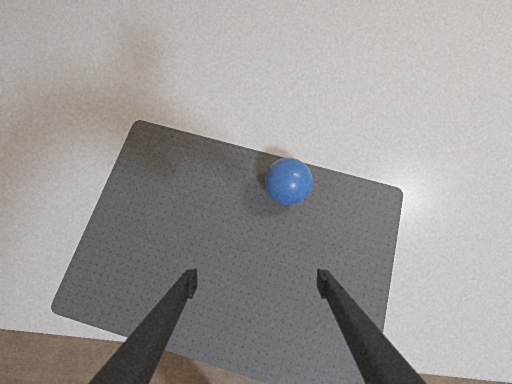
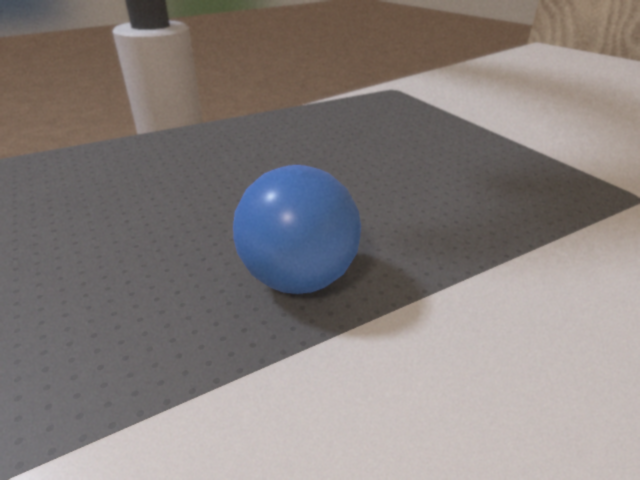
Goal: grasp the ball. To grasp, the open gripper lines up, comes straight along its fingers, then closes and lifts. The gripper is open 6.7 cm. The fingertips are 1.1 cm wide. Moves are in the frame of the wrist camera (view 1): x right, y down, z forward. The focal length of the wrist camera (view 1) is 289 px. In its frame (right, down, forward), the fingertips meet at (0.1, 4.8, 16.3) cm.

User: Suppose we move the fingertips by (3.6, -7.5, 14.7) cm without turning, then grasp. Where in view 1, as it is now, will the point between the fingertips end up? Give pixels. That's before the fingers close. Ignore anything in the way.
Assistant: (290, 167)

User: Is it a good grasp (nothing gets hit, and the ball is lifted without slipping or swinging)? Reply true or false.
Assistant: true

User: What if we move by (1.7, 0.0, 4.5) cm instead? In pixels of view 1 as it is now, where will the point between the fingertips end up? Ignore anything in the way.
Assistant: (280, 258)

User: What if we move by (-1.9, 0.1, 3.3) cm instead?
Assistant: (229, 264)

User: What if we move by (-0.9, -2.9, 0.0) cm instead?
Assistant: (240, 226)

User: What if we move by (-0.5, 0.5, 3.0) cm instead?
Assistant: (248, 271)
